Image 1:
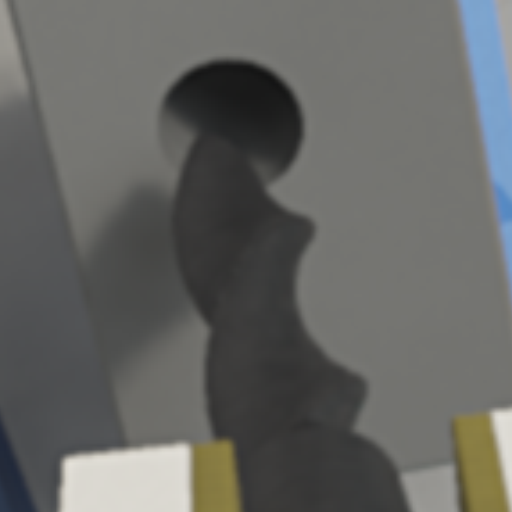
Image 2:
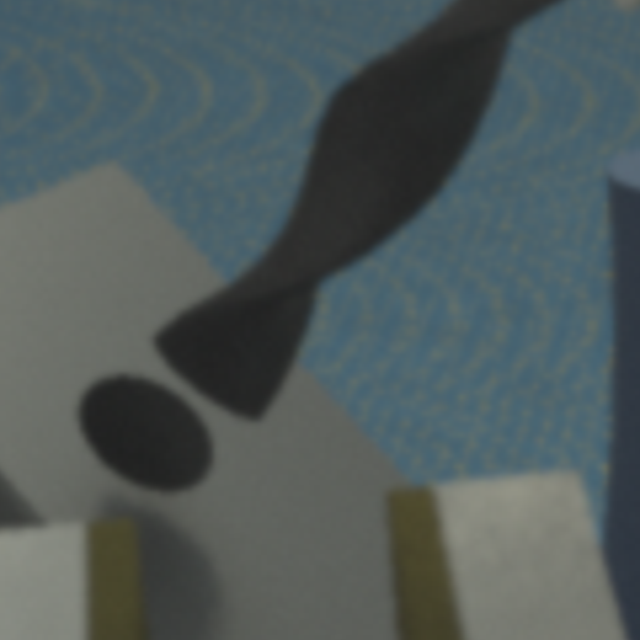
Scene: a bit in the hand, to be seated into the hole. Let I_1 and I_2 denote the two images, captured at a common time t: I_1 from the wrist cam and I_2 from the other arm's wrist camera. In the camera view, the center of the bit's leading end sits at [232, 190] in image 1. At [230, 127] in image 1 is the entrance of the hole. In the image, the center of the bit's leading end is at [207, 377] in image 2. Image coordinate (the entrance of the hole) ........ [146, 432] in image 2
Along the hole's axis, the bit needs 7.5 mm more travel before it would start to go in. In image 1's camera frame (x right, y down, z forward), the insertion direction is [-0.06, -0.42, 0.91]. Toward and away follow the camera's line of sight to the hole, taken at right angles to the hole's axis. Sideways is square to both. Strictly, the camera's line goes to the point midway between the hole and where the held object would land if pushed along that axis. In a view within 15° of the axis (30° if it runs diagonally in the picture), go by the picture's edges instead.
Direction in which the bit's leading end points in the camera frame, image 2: [-0.53, 0.66, 0.53]
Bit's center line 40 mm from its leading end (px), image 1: [310, 484]
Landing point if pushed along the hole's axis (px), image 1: [233, 146]
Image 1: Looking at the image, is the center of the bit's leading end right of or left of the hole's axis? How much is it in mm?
Right, 0.2 mm
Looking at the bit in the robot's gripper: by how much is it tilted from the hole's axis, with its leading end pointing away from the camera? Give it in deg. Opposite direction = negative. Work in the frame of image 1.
1
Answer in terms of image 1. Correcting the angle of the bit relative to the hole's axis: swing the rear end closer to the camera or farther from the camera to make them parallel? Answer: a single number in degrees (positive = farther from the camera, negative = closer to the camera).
1
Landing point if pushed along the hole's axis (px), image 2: [159, 448]
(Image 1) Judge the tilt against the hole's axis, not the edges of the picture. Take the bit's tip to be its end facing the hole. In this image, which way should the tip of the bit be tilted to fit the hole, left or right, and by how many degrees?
Right, 6 degrees
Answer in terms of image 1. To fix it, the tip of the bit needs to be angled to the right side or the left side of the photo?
It needs to be angled to the right side.
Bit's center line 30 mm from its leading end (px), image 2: [459, 46]
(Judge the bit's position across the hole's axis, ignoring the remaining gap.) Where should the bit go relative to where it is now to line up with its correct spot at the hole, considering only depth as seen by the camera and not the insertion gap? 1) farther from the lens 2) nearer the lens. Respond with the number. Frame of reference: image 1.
2
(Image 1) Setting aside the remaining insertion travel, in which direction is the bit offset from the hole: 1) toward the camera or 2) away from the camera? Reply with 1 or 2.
2
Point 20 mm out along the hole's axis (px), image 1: [226, 250]
